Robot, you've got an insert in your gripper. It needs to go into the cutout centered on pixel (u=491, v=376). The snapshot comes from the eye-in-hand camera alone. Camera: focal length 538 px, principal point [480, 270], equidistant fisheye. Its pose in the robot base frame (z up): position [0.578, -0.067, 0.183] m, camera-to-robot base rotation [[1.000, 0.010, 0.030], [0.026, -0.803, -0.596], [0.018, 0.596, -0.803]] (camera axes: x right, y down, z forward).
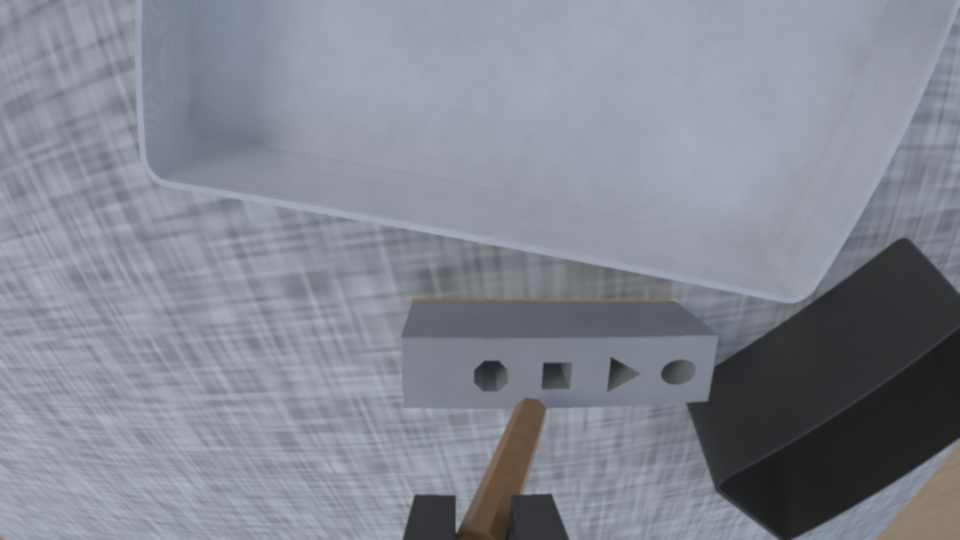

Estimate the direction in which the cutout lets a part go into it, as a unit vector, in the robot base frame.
[0.00, -0.40, -0.92]

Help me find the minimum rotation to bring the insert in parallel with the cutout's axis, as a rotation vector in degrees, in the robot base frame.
[4, 14, -6]

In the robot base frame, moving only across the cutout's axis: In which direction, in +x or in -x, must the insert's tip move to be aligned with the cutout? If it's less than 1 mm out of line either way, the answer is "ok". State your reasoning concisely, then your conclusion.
Move right ≈ -11.9 mm, along [0.98, 0.18, -0.08]
Move away from the camera ≈ -12.0 mm, along [0.20, -0.90, 0.39]
x: -11.9 × 0.98 + -12.0 × 0.2 = -14.1 mm
Final answer: -x

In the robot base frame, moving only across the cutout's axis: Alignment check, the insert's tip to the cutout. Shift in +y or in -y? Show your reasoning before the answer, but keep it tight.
Move right ≈ -11.9 mm, along [0.98, 0.18, -0.08]
Move away from the camera ≈ -12.0 mm, along [0.20, -0.90, 0.39]
y: -11.9 × 0.18 + -12.0 × -0.9 = 8.7 mm
Final answer: +y

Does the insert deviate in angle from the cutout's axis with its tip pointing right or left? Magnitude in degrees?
right, 14°

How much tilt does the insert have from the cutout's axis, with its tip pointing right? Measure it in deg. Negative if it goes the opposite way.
14

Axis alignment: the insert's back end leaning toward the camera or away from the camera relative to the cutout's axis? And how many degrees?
toward, 7°

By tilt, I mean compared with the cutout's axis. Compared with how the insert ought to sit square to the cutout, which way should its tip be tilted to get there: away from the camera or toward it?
Toward it

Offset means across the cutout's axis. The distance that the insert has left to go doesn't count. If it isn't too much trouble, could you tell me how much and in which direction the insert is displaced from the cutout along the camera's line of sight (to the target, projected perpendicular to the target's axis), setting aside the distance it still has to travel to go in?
12.0 mm away from the camera

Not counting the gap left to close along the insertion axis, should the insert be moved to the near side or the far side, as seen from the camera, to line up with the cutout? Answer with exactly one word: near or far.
near

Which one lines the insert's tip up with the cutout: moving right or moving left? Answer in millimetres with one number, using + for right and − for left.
-11.9
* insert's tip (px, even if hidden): [531, 411]
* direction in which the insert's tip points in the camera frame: [0.23, -0.14, 0.96]
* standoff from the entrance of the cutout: 10.4 mm
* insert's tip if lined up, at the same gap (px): [492, 388]
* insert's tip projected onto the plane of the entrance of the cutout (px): [527, 398]
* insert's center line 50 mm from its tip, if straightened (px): [551, 494]
